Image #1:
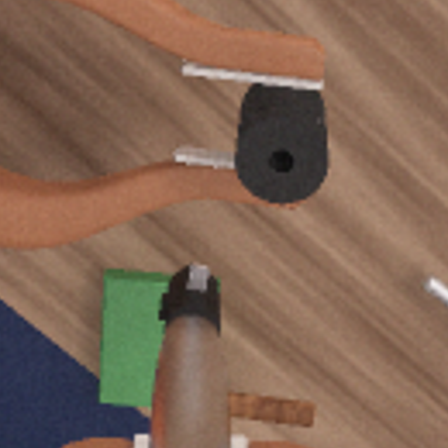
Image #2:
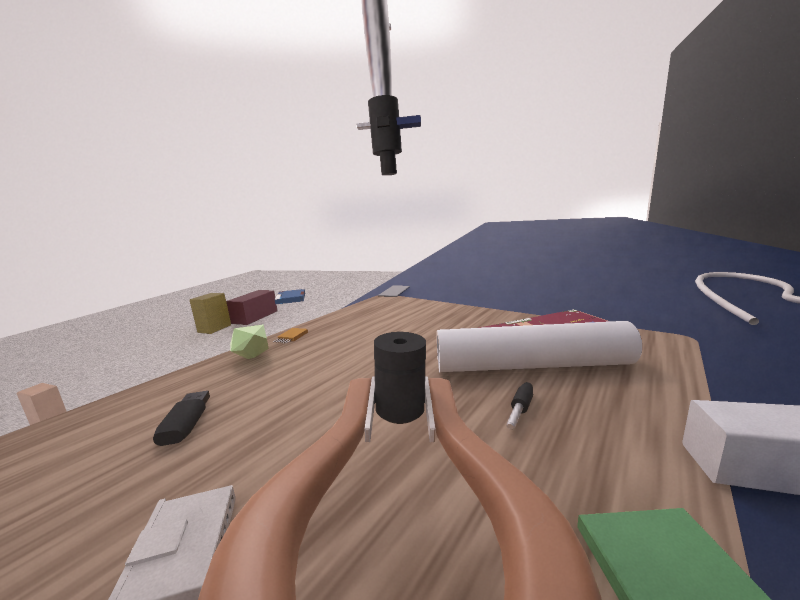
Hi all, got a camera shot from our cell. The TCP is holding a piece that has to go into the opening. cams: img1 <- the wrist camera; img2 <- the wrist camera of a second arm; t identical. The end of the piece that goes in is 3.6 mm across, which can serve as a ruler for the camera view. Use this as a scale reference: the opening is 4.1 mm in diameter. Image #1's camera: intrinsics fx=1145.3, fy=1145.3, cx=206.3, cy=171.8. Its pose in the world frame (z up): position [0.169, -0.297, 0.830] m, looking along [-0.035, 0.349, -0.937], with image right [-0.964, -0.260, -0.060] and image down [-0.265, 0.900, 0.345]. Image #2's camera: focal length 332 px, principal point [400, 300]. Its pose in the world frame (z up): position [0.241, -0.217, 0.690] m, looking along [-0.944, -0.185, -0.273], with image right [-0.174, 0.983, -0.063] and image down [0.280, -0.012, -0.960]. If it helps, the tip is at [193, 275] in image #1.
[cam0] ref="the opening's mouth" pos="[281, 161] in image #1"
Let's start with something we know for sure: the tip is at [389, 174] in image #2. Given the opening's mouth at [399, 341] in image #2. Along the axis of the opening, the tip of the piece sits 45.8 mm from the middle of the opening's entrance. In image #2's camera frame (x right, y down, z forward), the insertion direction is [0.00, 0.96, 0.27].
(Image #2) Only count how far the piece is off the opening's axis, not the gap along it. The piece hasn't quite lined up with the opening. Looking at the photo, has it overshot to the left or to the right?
It has overshot to the left.

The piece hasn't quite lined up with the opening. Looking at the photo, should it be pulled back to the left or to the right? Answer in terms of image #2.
It should be pulled back to the right.

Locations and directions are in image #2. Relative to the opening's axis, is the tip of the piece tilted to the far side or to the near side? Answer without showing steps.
Near side

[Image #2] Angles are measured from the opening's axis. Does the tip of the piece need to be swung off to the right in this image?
No.

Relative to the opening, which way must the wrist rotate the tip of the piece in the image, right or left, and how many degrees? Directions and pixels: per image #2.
Left, 5 degrees

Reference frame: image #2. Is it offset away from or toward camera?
Toward

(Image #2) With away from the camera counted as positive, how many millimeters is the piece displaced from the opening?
-11.3 mm

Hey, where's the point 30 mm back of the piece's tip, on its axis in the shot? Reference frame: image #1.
[191, 396]

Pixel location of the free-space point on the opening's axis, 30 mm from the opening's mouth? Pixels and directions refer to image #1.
[280, 245]

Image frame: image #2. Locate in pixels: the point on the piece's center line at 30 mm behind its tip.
[376, 22]

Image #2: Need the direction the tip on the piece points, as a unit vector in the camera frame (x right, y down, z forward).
[0.08, 0.97, 0.21]

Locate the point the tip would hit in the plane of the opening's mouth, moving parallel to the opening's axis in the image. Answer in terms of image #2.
[390, 358]

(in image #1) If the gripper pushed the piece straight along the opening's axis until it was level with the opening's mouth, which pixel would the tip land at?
[215, 141]
